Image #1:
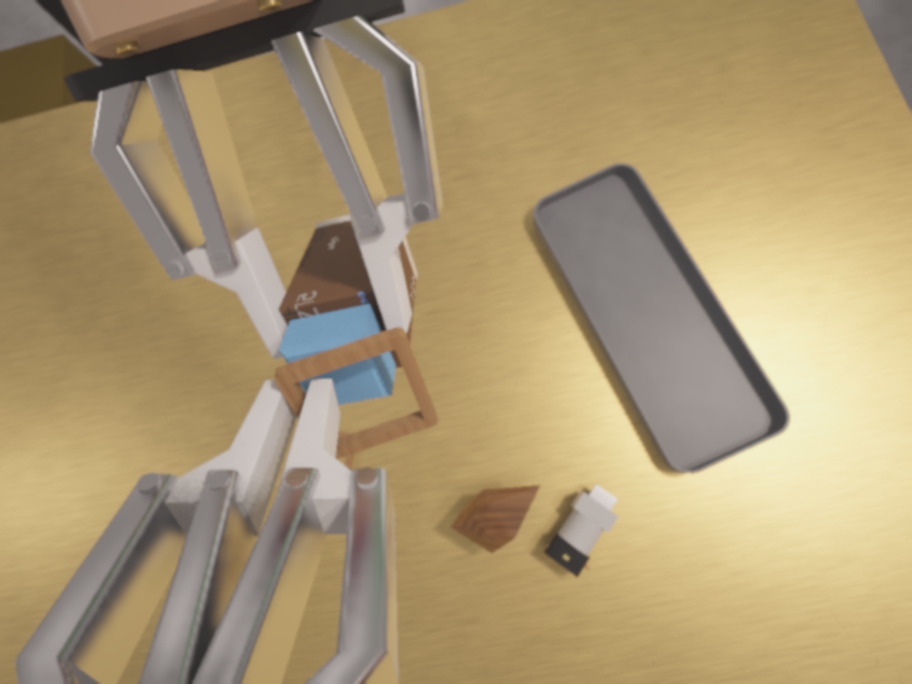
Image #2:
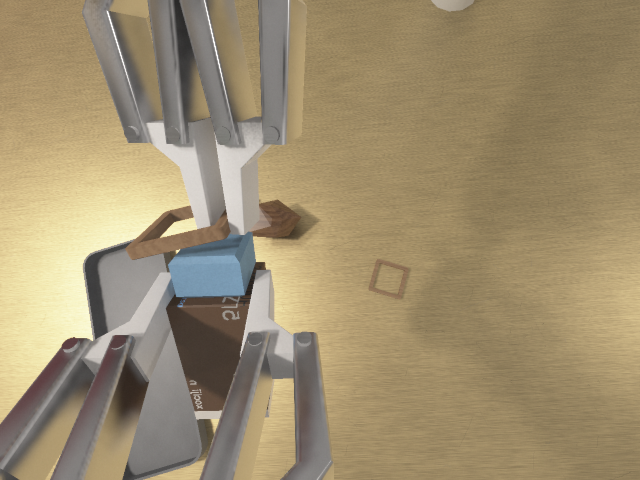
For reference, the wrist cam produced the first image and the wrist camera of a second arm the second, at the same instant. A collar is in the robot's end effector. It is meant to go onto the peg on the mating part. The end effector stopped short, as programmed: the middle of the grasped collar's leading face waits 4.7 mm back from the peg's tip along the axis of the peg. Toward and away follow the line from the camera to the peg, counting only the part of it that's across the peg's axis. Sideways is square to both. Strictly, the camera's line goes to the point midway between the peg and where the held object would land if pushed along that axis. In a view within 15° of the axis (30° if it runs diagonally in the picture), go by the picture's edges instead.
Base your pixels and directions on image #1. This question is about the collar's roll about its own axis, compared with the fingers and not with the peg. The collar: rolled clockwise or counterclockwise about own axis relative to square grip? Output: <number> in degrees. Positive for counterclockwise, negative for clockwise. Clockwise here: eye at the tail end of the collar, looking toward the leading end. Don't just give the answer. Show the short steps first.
Across its leading end, its midline runs from [302, 412] to [420, 372]
Square in the fingers, that would run from [297, 402] to [423, 382]
So it's rolled about 13° counterclockwise
Answer: 13

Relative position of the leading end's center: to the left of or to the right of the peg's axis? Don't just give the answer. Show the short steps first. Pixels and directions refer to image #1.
Leading end at [361, 392], peg at [336, 377]
Gap along the axis ≈ 4.7 mm
Pushed straight on, it lands at [364, 381]
Its miss has a component of 27.5 px right
Scale that way ≈ 3.45 px/mm
Offset = 27.5 / 3.45 = 8.0 mm
Answer: Right

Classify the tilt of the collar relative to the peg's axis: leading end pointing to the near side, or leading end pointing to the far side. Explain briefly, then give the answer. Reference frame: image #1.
If it were straight, the collar would be seen about 46° from end-on
It's seen about 41° from end-on
Its tail end leans 46 - 41 = 5° to the near side, so its leading end points to the far side
Answer: Far side
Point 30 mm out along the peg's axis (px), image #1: [315, 461]
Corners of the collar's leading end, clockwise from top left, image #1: [273, 367], [402, 324], [437, 413], [327, 451]
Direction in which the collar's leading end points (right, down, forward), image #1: [-0.22, -0.57, 0.79]
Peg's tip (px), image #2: [212, 242]
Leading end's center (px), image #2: [194, 228]
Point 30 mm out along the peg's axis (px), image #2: [198, 165]
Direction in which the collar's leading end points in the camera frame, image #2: [0.24, 0.87, 0.43]
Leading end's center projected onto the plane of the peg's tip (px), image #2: [196, 239]

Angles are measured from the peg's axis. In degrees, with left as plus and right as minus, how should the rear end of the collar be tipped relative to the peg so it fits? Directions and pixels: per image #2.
-11°

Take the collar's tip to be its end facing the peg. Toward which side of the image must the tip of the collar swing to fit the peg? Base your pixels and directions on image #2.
Left
